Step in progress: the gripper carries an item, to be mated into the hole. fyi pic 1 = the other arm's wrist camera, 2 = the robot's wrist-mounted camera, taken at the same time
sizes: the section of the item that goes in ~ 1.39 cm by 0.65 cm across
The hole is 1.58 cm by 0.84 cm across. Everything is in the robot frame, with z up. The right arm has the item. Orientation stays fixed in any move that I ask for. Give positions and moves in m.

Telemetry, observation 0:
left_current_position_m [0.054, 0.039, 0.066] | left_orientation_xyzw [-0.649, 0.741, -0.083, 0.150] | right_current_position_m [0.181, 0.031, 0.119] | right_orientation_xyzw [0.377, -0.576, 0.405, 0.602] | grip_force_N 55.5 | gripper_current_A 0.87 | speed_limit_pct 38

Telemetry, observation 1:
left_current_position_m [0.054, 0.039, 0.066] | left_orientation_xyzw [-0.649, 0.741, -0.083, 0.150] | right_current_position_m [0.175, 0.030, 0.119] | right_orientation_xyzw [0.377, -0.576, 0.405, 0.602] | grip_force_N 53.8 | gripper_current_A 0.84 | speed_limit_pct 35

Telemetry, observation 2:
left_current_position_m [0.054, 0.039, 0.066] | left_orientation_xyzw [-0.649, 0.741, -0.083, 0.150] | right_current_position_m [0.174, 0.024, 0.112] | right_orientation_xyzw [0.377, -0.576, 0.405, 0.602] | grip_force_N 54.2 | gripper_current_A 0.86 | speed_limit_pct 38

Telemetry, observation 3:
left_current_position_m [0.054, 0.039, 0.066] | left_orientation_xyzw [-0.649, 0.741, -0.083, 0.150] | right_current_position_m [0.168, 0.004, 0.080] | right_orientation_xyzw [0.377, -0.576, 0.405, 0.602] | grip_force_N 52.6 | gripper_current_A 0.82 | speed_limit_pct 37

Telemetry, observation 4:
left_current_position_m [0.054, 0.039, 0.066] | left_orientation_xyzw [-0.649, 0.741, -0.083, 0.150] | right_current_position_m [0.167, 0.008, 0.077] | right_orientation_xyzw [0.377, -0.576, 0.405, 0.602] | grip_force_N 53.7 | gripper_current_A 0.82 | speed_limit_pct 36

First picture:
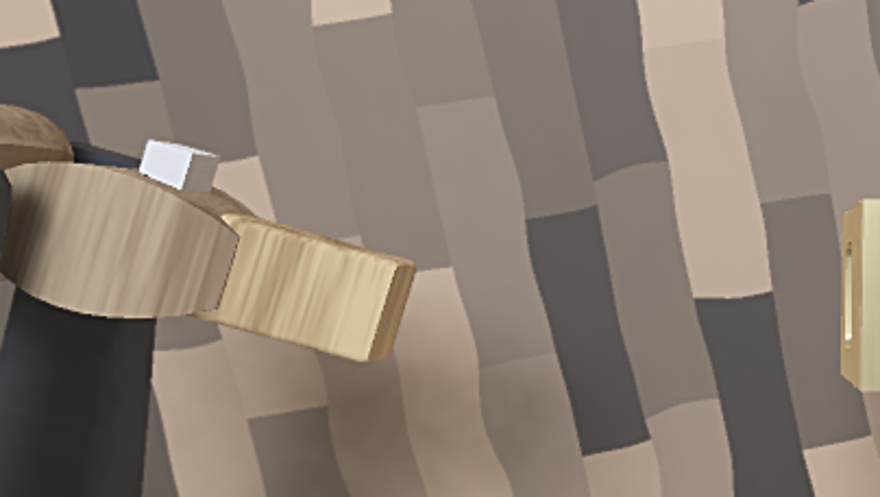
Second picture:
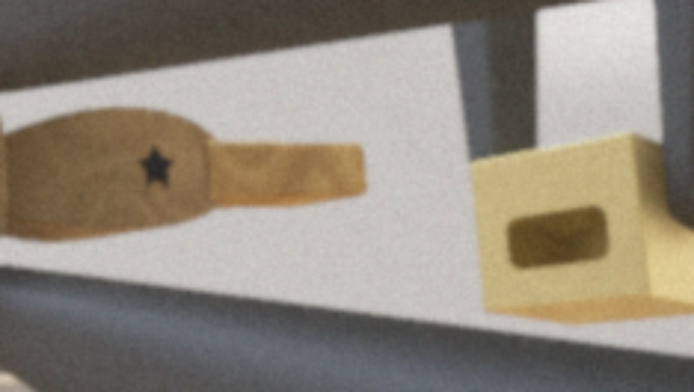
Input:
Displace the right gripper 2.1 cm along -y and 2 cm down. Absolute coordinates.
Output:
[0.167, -0.013, 0.057]

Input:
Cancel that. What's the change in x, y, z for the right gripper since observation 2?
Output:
[-0.007, -0.016, -0.035]

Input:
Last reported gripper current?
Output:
0.82 A
